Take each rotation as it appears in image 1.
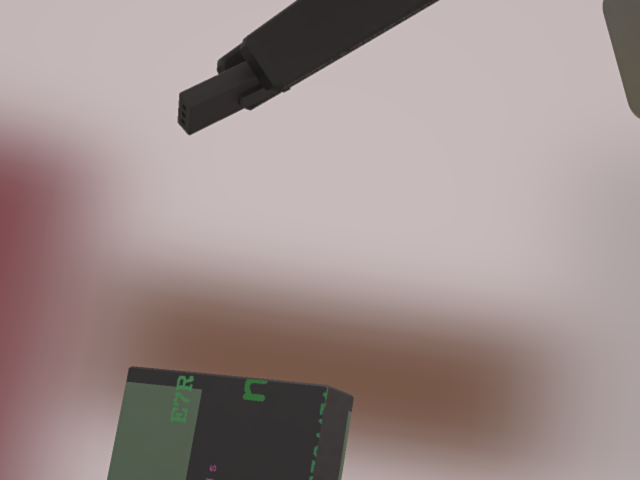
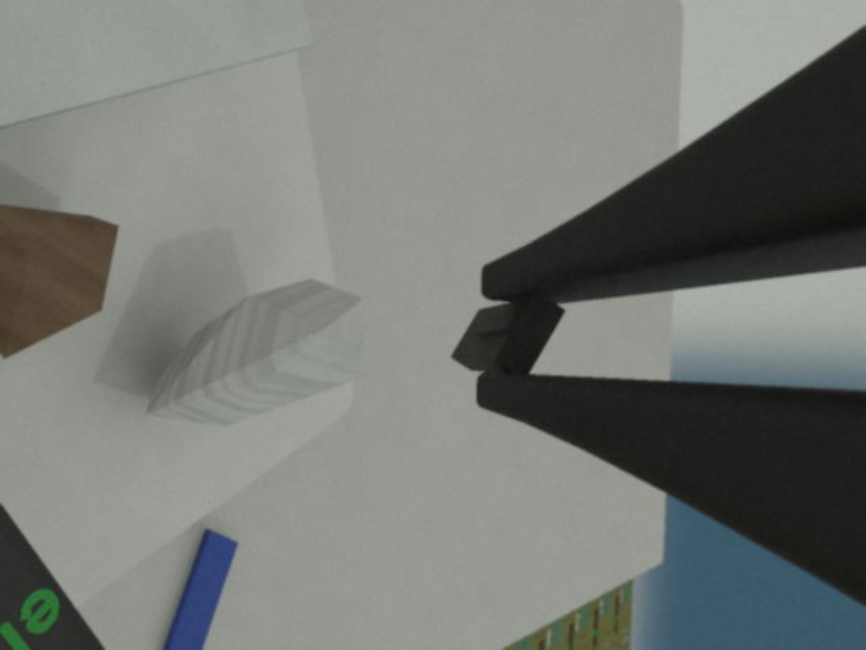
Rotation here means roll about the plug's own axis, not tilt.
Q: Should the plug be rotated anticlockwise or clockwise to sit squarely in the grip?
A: Clockwise
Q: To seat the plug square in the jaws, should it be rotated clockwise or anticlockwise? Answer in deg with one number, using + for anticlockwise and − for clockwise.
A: -29
